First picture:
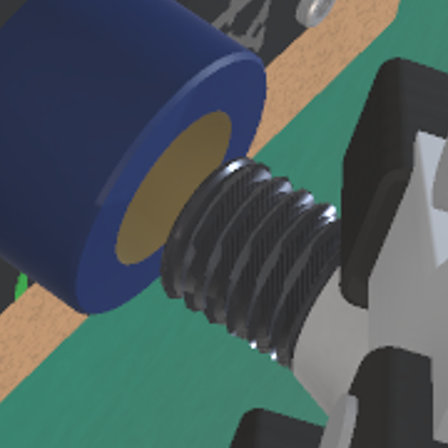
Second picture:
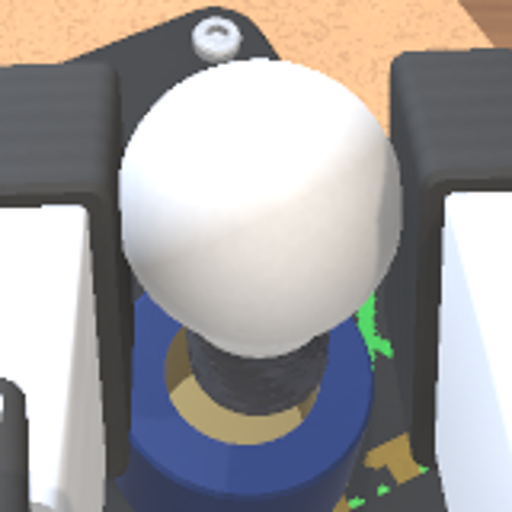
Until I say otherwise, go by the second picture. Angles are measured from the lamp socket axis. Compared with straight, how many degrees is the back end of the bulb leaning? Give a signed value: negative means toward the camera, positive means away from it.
-3°

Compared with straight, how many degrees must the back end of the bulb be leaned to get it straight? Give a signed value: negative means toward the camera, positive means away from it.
+3°

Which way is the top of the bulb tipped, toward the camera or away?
toward

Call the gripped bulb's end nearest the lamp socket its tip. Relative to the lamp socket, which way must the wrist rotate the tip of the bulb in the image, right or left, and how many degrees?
Left, 4 degrees

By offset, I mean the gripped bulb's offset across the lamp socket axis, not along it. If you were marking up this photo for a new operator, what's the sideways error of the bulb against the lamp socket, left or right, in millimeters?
Right, 1.0 mm

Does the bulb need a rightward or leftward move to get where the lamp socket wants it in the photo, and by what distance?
Leftward, 1.0 mm

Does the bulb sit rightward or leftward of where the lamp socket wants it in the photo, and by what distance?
Rightward, 1.0 mm
